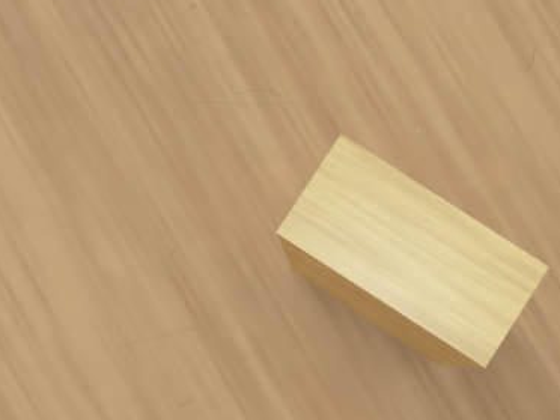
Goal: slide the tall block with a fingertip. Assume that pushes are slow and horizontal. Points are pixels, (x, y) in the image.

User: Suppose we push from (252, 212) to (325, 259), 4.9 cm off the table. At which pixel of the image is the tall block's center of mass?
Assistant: (397, 269)

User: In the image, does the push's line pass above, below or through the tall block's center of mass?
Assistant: Below it

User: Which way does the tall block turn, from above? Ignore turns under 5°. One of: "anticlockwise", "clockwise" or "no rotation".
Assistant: anticlockwise
